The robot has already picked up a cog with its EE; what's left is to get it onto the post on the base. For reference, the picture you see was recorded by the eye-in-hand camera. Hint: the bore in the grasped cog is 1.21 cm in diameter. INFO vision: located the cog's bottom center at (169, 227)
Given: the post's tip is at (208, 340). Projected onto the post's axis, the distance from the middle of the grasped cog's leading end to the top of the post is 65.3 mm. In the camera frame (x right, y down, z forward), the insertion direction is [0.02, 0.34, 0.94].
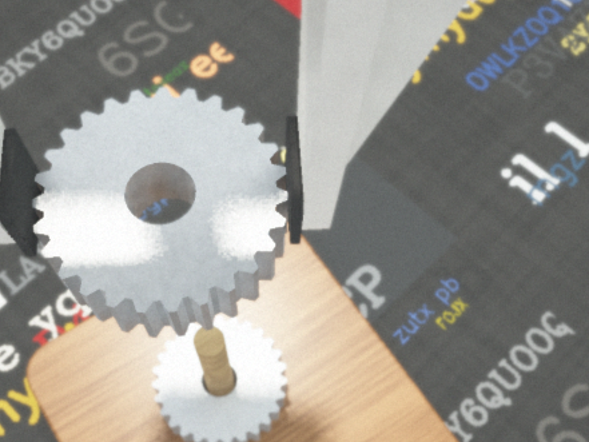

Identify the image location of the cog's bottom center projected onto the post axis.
(176, 223)
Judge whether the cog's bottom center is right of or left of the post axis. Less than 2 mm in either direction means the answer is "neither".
neither
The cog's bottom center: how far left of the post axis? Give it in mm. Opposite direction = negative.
1.4
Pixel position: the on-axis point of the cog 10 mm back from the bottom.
(161, 198)
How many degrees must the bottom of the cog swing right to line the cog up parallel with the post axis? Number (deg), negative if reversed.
0
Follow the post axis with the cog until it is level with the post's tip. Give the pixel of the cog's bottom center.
(204, 342)
